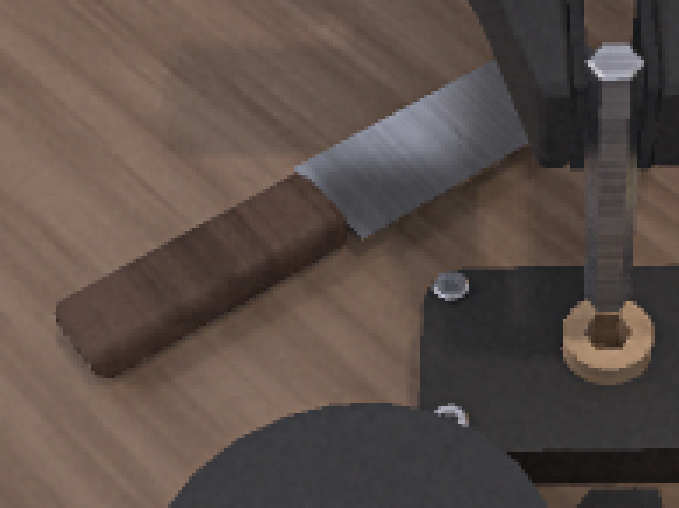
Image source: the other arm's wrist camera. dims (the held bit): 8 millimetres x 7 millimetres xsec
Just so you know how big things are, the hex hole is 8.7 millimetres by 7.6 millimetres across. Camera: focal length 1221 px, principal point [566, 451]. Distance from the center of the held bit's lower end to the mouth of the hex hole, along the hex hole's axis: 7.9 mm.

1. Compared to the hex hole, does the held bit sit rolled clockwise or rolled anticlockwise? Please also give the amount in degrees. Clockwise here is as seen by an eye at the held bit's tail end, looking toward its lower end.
Clockwise, 1°

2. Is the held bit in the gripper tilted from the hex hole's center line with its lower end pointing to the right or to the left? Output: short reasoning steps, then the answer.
Lower end at [608, 297]
50 mm back along its center line: [615, 76]
If it were straight, that would be at [627, 75]
The difference has a component of 12.1 px to the left
At about 7.12 px/mm, that's 12.1 / 7.12 = 1.7 mm
Its tail end leans asin(1.7 / 50) = 2° that way, so its lower end points to the right
Answer: Right

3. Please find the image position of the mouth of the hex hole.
[608, 331]

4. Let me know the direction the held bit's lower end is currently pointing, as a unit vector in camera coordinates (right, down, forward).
[0.01, 0.51, 0.86]

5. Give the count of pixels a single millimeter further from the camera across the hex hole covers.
4.5

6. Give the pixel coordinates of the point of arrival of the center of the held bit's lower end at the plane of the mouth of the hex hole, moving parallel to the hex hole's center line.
[605, 324]
